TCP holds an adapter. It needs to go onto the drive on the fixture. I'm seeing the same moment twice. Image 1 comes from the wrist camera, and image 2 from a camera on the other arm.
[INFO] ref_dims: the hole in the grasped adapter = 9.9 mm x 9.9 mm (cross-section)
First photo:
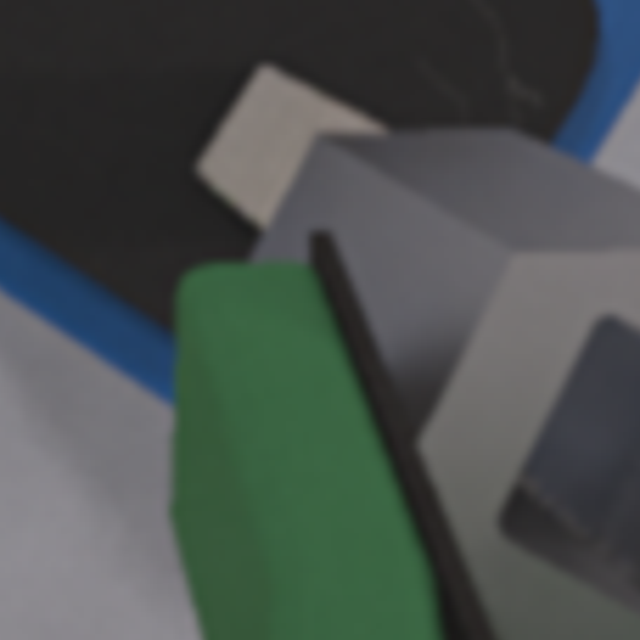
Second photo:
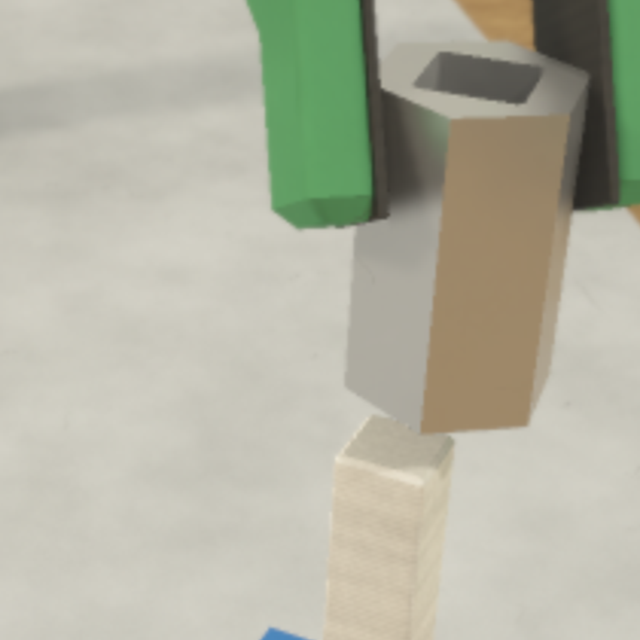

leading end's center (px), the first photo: (418, 300)
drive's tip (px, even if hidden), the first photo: (463, 274)
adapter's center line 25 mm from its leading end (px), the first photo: (598, 435)
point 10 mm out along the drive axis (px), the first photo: (525, 316)
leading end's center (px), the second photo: (447, 382)
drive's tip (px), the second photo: (396, 444)
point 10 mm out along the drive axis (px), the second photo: (404, 357)
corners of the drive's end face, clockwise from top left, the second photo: (372, 414), (449, 435), (420, 477), (341, 454)
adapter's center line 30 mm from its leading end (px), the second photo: (478, 90)
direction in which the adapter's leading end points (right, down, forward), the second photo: [-0.04, 0.87, 0.50]
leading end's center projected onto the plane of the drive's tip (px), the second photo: (441, 442)
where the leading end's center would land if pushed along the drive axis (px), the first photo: (381, 272)

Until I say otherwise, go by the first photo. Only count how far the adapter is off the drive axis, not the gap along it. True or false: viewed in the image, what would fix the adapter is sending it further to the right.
True

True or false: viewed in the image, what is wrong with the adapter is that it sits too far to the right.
False

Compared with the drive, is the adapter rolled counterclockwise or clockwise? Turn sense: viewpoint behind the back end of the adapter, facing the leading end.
counterclockwise

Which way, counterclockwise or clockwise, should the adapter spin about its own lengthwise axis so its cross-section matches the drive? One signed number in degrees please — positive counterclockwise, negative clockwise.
-5

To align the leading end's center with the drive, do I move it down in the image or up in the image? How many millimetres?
down, 0.1 mm
